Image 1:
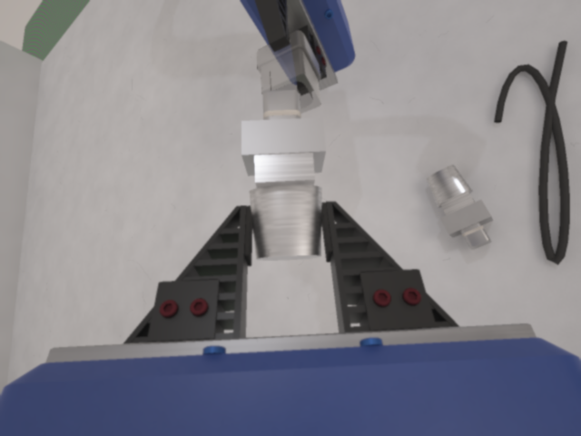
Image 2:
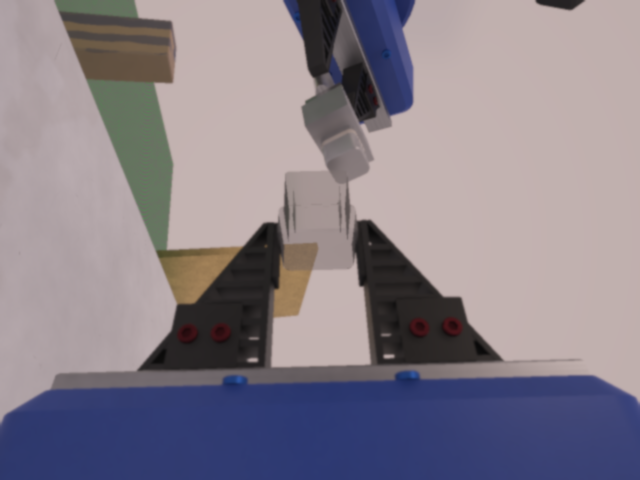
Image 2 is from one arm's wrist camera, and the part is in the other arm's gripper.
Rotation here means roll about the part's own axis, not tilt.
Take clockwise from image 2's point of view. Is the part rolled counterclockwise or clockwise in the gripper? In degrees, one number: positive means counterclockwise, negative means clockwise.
0
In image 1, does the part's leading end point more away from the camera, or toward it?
Away
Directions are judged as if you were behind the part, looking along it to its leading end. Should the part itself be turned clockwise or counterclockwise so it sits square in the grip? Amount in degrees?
0°
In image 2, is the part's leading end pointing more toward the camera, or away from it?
Toward
